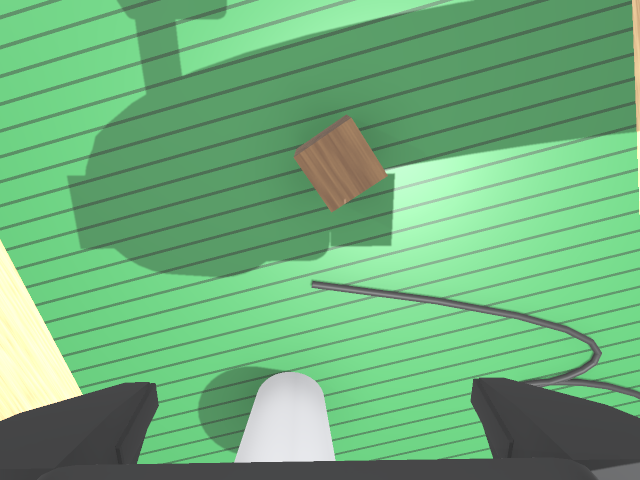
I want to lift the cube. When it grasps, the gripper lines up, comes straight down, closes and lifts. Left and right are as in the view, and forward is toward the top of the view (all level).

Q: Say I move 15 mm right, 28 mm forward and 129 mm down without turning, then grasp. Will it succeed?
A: No

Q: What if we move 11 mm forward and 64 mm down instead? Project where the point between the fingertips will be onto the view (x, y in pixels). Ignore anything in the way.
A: (314, 268)
